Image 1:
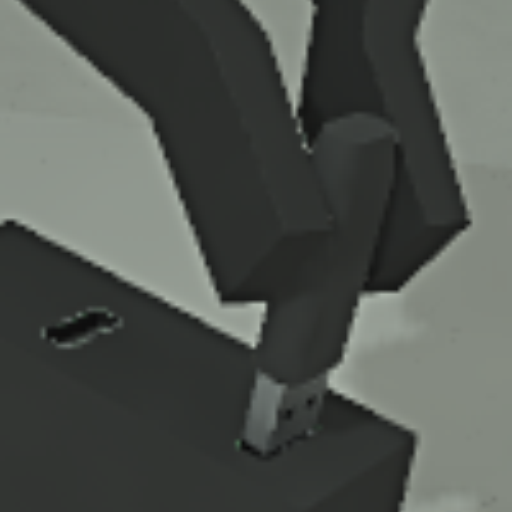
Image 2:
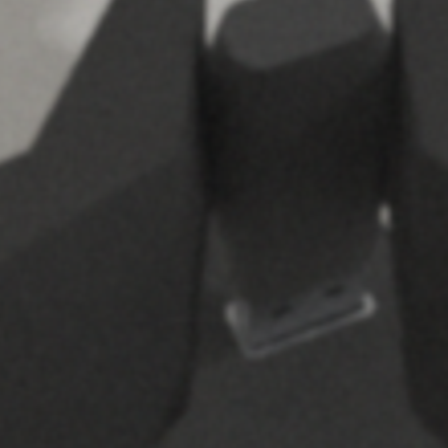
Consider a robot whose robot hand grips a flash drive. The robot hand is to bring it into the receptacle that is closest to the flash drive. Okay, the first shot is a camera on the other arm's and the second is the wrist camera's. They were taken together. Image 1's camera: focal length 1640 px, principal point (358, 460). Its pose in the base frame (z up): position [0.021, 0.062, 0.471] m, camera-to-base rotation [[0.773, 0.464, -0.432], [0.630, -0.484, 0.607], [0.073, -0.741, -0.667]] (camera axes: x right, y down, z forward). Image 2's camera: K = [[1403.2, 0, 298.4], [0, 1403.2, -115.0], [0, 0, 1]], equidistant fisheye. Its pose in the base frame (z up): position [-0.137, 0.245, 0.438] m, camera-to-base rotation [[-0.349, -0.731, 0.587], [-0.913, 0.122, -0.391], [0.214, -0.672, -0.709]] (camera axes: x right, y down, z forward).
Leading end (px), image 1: (278, 433)
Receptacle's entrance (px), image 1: (277, 435)
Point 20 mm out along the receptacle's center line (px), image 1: (299, 314)
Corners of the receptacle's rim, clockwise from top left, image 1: (236, 444), (289, 413), (316, 427), (264, 459)
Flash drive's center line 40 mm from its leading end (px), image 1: (345, 181)
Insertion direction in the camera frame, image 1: [-0.17, 0.82, 0.55]
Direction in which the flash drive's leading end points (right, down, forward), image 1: [-0.24, 0.80, 0.54]
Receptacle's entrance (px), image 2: (300, 309)
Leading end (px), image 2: (299, 306)
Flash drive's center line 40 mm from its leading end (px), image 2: (298, 78)
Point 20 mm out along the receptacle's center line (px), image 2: (313, 221)
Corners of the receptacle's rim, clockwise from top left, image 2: (231, 309), (348, 266), (368, 308), (250, 353)
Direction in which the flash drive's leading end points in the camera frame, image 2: [0.00, 0.66, 0.75]
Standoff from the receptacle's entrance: 0.4 mm
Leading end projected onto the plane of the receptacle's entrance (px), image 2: (299, 308)
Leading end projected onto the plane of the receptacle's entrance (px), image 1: (278, 436)
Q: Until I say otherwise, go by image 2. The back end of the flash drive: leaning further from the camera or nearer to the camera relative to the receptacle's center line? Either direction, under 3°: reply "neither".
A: neither
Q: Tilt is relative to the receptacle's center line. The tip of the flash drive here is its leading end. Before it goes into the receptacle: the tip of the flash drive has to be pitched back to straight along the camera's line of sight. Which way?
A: Away from the lens
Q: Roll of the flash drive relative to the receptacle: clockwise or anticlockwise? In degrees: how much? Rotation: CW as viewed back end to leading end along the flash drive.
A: 0°
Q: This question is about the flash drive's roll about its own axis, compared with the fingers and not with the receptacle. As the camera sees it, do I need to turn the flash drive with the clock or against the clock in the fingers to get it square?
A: with
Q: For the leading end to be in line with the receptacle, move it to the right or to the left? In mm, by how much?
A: Right, 0.1 mm
